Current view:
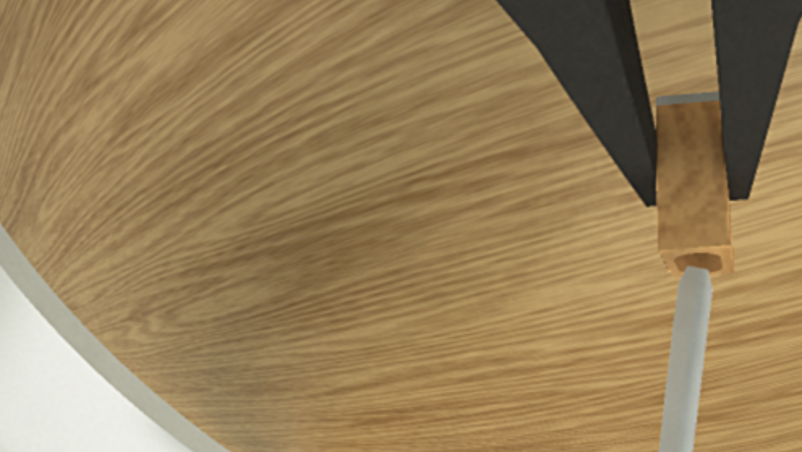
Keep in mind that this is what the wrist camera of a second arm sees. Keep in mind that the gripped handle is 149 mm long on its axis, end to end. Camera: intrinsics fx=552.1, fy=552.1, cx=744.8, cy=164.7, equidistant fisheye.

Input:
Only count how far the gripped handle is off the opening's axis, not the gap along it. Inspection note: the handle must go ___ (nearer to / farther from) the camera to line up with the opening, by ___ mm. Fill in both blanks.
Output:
Farther from, 9 mm
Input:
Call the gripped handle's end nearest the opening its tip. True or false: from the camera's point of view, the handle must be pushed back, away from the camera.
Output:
True
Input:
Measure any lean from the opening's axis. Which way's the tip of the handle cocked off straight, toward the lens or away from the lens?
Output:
Toward
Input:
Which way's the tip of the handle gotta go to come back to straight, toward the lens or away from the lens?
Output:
Away
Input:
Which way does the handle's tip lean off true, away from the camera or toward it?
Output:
Toward
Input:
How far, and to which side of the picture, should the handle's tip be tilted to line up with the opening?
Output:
10° to the left
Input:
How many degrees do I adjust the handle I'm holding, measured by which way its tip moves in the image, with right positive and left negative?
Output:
-10°
